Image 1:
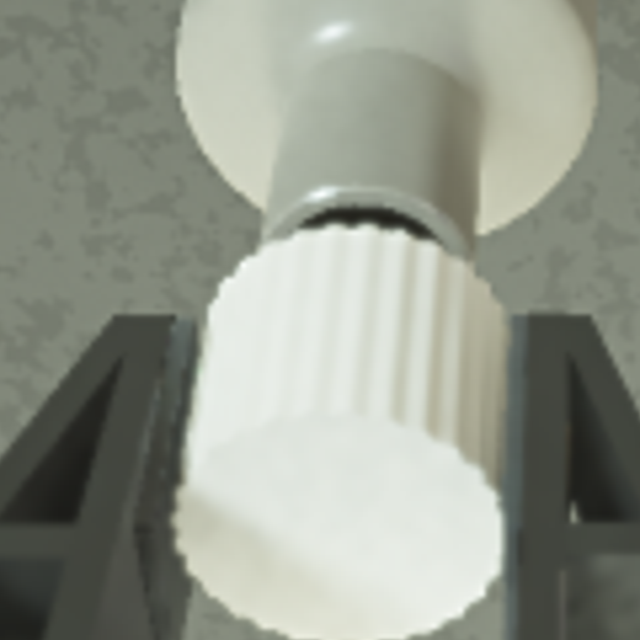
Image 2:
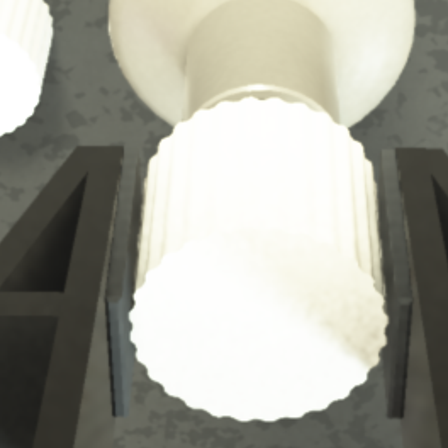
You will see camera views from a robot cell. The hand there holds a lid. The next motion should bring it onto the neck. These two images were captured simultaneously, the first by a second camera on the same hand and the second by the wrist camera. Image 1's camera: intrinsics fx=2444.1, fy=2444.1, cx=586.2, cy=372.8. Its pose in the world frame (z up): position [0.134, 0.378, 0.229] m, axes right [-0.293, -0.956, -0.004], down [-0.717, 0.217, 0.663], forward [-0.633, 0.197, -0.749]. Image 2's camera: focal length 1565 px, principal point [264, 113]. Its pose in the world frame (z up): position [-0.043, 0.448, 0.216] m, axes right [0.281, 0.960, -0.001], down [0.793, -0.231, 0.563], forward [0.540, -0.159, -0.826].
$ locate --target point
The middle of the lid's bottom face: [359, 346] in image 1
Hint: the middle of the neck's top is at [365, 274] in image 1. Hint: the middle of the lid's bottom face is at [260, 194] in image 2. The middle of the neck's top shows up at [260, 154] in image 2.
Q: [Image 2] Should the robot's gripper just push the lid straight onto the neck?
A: Not yet. Move the lid 0.6 mm away from the camera. Then push it straight on.
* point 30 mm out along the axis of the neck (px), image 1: [329, 594]
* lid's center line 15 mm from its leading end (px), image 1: [343, 504]
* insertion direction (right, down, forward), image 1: [0.00, -0.66, 0.75]
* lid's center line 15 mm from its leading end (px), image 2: [258, 307]
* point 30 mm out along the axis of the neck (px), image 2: [259, 385]
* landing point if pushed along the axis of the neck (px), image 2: [260, 149]
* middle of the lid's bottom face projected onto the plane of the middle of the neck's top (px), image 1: [367, 281]
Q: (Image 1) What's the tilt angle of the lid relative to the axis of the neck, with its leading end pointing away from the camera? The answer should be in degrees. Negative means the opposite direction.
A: 0.0
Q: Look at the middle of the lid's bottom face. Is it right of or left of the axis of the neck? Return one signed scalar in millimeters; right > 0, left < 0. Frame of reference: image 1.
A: 0.1
